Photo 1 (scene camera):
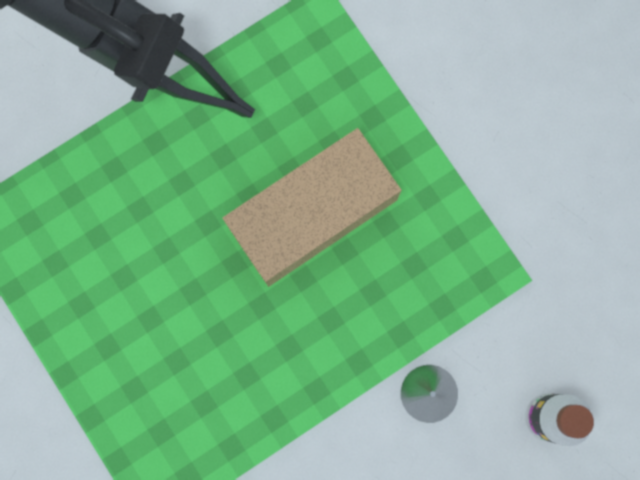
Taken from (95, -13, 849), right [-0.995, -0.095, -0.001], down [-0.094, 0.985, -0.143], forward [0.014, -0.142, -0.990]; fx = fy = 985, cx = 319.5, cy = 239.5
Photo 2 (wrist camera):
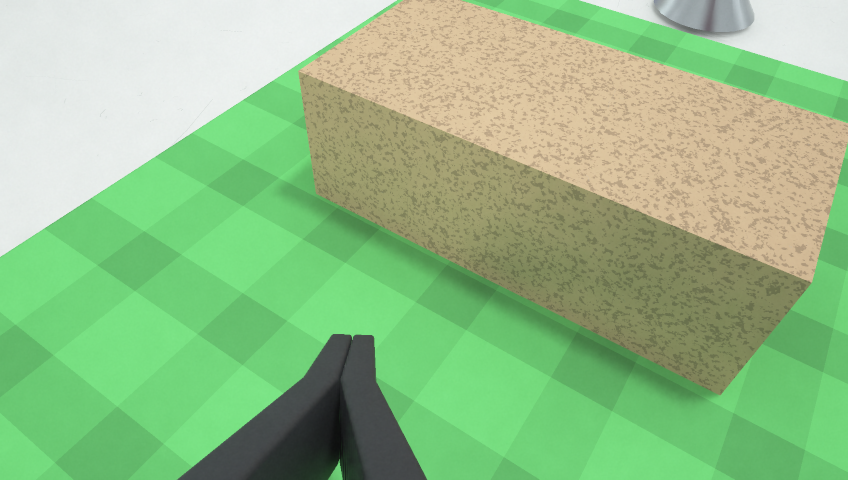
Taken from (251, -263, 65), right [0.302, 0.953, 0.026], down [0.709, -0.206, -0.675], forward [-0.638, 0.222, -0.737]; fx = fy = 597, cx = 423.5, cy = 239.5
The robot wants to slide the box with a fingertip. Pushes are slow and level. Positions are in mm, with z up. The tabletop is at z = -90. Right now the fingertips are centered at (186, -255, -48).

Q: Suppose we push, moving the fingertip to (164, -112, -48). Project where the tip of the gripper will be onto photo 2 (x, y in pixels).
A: (821, 184)

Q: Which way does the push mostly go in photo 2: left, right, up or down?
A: right

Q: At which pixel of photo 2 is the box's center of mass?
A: (550, 163)

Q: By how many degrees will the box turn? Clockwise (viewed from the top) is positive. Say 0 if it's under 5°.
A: -31

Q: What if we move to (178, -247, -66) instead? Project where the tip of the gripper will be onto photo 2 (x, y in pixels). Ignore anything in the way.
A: (383, 377)

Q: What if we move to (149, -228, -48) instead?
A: (421, 228)

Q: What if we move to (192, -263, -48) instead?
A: (321, 411)

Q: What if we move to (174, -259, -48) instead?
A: (323, 333)

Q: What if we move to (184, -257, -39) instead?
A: (335, 351)

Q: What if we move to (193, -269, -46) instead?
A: (291, 421)

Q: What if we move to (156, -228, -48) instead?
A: (431, 246)
